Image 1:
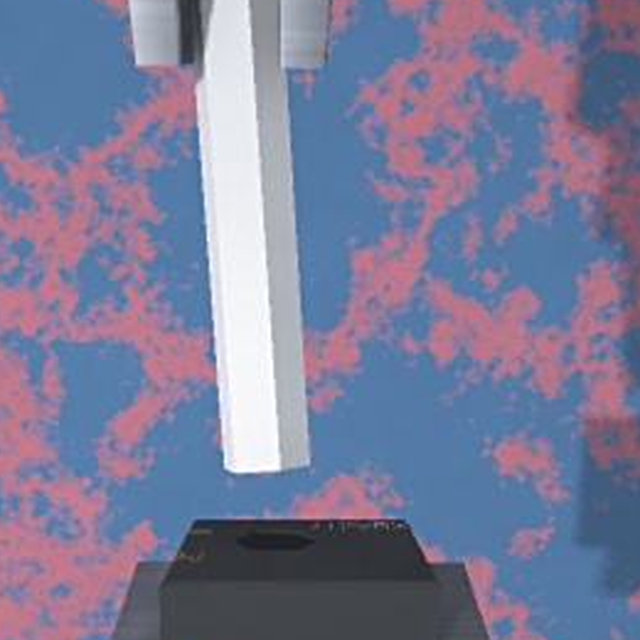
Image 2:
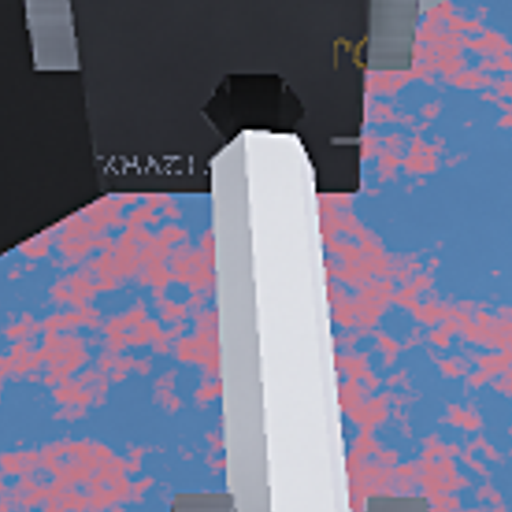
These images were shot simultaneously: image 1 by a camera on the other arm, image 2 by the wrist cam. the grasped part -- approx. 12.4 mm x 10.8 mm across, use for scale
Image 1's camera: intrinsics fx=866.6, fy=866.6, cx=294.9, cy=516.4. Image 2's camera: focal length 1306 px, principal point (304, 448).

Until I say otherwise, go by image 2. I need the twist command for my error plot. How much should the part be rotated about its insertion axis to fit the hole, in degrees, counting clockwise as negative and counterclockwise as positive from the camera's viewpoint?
11°
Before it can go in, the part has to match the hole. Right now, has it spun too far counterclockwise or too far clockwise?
clockwise
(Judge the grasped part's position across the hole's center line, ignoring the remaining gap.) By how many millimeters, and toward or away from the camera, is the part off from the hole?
1 mm toward the camera.
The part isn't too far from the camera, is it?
No, it isn't.
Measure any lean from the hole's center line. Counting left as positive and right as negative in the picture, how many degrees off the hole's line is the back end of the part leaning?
-4°
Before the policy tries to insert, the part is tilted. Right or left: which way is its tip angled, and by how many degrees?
Left, 4 degrees
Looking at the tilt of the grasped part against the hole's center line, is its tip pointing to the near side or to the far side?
near side
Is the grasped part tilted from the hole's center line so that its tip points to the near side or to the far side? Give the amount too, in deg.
near side, 4°
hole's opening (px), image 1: (275, 539)
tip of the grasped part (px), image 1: (267, 468)
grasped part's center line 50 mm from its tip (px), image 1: (241, 92)
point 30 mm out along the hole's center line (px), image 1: (274, 327)
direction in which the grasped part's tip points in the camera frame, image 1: [0.06, 0.99, 0.15]
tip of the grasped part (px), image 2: (262, 164)
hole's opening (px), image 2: (254, 112)
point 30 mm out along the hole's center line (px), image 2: (251, 290)
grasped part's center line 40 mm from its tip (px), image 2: (285, 449)
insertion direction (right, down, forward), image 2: [-0.01, -0.81, 0.59]
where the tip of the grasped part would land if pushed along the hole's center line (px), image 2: (262, 105)
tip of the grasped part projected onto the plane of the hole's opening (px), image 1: (267, 541)
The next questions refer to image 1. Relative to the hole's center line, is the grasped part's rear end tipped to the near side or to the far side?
far side
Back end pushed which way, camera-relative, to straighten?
Toward the camera.
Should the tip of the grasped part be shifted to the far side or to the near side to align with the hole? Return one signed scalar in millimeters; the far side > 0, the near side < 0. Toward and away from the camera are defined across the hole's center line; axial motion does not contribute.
+1
